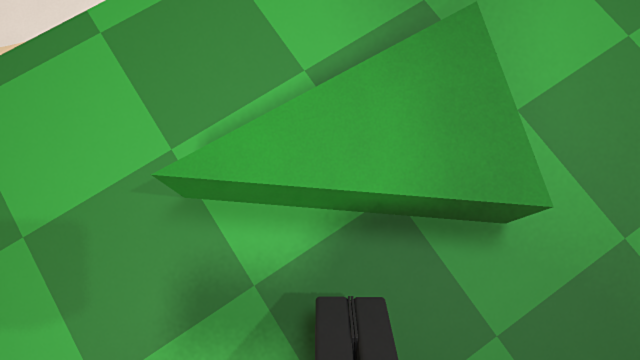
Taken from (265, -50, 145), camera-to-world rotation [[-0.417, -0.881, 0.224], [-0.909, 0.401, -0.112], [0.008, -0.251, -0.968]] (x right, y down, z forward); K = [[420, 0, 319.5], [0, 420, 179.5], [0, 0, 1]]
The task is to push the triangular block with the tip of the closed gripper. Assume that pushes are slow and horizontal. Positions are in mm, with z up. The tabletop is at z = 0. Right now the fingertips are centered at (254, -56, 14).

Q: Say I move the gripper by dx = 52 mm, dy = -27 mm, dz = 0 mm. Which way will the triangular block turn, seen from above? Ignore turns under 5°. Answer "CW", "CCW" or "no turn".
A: CW
